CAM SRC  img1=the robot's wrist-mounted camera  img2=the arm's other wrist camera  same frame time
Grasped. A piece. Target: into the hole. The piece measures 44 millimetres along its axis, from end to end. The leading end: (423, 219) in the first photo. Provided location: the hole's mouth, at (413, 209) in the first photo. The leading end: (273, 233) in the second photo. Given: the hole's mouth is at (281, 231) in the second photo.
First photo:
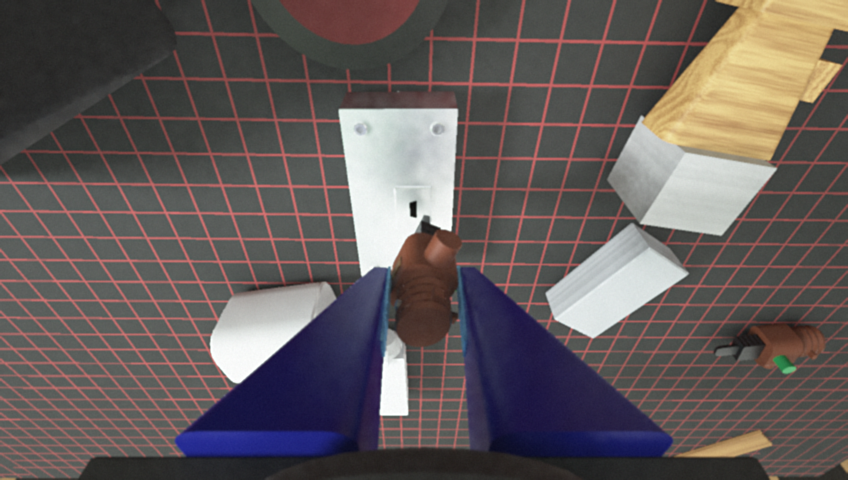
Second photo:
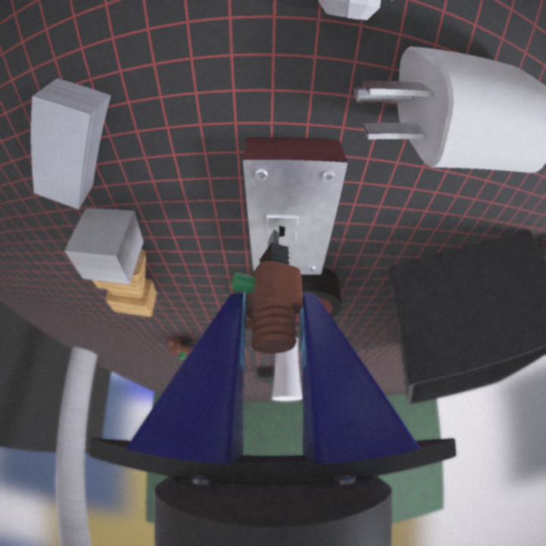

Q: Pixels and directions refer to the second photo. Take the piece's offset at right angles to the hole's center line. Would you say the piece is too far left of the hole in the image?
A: Yes

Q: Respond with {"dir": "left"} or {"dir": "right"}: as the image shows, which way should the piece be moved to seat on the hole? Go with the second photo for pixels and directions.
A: {"dir": "right"}

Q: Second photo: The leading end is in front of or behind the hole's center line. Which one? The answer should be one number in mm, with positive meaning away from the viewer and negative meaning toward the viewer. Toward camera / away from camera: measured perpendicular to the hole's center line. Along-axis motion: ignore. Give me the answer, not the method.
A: -2.1

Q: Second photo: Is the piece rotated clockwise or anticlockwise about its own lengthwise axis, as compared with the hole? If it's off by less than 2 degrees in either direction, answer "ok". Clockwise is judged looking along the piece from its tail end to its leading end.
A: Clockwise

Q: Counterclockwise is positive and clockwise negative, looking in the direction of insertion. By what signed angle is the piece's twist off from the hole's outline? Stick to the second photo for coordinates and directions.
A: -24°
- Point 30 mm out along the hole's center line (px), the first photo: (411, 272)
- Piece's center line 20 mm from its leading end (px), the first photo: (423, 260)
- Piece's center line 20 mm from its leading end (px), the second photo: (273, 278)
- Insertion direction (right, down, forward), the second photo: [0.01, -0.84, 0.54]
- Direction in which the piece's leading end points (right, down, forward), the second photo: [0.00, -0.84, 0.54]
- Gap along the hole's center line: 2.8 mm
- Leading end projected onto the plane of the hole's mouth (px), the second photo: (273, 228)
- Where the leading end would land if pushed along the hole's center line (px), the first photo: (423, 214)

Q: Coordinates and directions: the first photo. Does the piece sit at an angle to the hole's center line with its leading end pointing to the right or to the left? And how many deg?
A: 1 degree right
